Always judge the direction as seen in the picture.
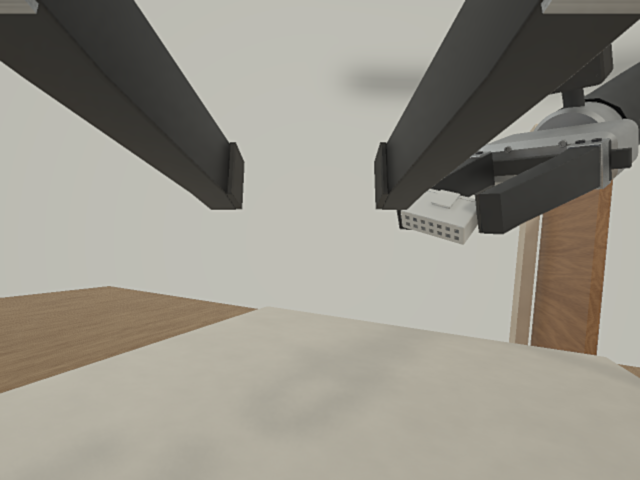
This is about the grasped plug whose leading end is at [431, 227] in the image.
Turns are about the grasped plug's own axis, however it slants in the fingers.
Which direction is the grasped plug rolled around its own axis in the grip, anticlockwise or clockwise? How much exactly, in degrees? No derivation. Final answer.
16° clockwise

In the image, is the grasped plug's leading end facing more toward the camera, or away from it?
toward
